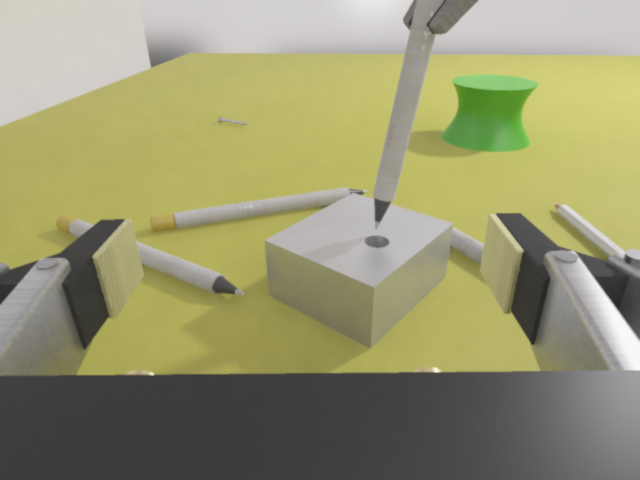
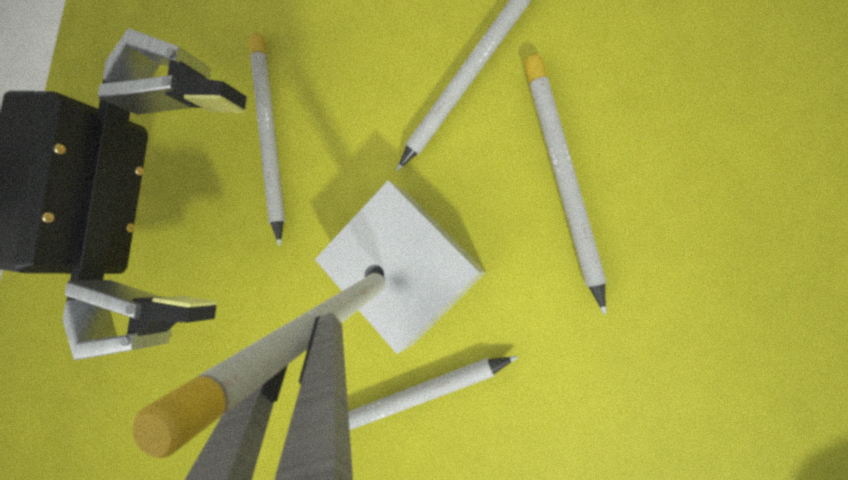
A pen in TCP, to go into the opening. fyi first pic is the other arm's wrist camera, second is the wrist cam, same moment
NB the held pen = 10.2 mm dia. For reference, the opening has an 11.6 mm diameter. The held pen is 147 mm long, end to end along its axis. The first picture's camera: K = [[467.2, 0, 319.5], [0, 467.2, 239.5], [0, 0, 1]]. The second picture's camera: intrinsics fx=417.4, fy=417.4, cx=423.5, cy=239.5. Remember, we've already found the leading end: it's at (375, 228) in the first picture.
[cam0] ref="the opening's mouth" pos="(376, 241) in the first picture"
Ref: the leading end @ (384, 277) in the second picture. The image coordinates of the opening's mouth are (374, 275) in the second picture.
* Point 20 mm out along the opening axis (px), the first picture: (379, 201)
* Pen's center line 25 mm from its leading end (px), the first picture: (388, 177)
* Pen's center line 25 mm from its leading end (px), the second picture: (369, 287)
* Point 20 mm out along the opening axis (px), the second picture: (359, 275)
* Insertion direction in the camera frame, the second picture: [0.26, 0.07, 0.96]
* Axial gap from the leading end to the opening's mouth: 3.0 mm
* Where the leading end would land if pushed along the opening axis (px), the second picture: (386, 277)
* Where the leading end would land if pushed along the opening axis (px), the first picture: (375, 234)
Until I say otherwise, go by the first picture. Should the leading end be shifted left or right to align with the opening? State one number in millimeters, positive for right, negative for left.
0.8
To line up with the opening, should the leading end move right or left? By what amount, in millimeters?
0.8 mm right
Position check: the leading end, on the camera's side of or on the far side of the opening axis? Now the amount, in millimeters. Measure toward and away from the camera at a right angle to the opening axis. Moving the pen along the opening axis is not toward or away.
7.1 mm to the far side
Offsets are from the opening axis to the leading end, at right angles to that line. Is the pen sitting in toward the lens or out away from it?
out
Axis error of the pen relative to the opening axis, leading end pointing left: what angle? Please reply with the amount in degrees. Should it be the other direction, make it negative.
10
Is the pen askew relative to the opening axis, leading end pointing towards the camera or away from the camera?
Towards
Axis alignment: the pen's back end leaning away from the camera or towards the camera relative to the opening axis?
Away
